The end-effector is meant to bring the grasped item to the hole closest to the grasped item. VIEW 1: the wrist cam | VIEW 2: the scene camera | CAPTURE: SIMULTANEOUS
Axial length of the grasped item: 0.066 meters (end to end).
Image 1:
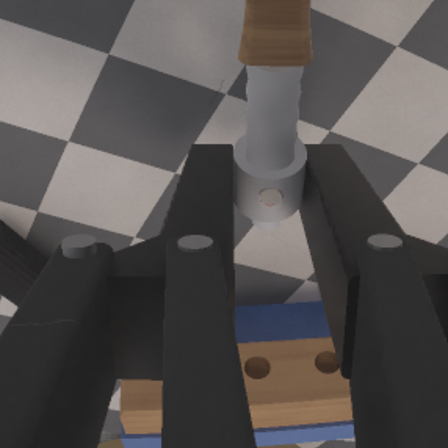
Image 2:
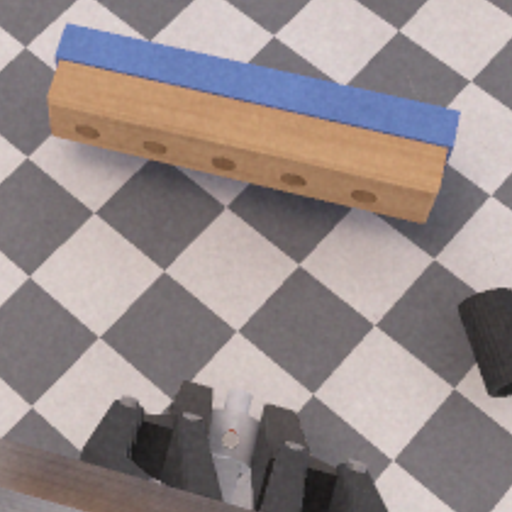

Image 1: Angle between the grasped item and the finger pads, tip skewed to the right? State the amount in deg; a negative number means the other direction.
0
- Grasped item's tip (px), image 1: (266,218)
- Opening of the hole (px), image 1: (257,367)
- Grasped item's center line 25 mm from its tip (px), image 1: (271,134)
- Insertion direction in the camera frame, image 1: [0.00, 0.68, 0.73]
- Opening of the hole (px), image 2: (293,180)
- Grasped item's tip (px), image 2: (240,393)
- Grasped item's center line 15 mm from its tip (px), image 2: (227,444)
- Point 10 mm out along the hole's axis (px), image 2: (285,210)
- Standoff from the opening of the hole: 66.5 mm
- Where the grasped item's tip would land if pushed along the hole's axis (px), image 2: (292,182)
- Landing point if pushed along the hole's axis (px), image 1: (257,362)
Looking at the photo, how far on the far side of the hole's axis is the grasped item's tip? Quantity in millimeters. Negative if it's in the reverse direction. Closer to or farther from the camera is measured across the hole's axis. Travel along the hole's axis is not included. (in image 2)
1.7
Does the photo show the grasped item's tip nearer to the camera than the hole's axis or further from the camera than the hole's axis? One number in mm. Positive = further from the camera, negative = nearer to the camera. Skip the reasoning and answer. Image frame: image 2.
1.7
